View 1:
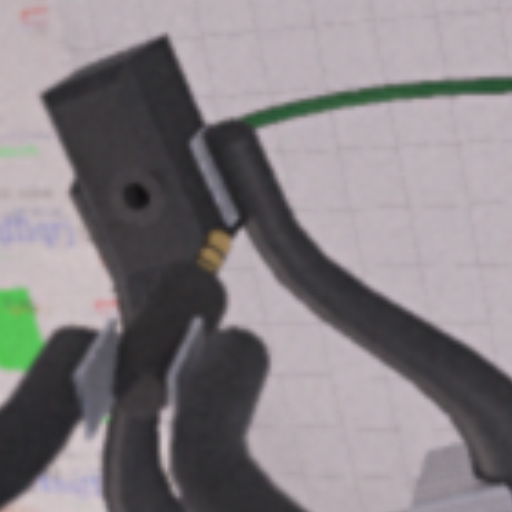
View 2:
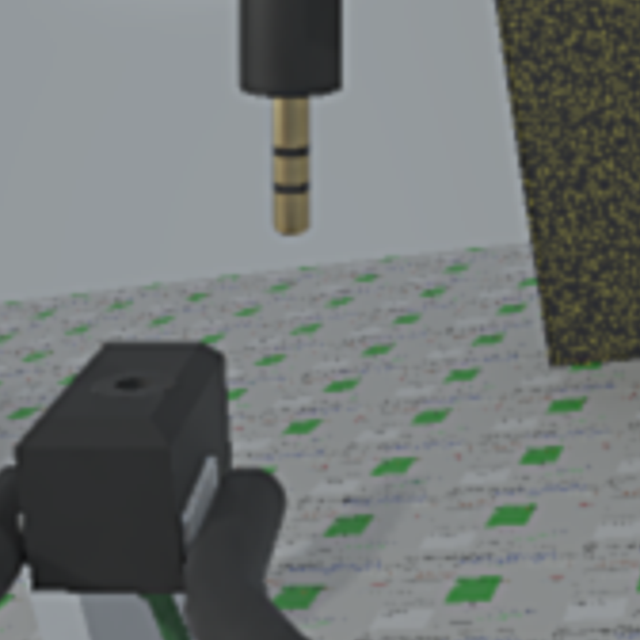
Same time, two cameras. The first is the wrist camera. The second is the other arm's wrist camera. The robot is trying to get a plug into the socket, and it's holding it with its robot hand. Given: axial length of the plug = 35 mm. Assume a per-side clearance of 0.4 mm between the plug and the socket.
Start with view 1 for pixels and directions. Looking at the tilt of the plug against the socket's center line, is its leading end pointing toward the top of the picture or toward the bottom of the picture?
up
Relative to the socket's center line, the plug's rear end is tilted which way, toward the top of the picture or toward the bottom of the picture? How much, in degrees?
down, 5 degrees
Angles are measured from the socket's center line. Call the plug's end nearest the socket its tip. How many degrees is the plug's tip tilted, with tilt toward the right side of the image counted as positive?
-5°
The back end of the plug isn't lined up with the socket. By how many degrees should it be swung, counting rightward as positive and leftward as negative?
-5°
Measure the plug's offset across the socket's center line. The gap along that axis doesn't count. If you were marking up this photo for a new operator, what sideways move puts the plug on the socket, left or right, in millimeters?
Left, 18.7 mm
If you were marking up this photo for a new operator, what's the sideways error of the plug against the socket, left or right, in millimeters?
Right, 18.7 mm
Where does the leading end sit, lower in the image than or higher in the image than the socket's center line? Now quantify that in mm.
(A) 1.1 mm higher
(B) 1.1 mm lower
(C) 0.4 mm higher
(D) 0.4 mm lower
A
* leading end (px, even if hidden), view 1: (219,241)
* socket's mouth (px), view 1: (136,197)
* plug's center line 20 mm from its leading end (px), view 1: (177,321)
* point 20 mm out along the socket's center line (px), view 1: (77,250)
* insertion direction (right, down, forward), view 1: [0.14, -0.33, 0.93]
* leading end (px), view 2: (291,232)
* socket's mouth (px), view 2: (133,384)
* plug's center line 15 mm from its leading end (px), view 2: (290,76)
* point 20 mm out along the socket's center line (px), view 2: (119,190)
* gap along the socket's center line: 16.6 mm
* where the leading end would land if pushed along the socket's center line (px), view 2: (299,399)
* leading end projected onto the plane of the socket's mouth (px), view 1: (259,196)
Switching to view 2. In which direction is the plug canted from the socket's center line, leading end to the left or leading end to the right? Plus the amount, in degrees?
left, 1 degree
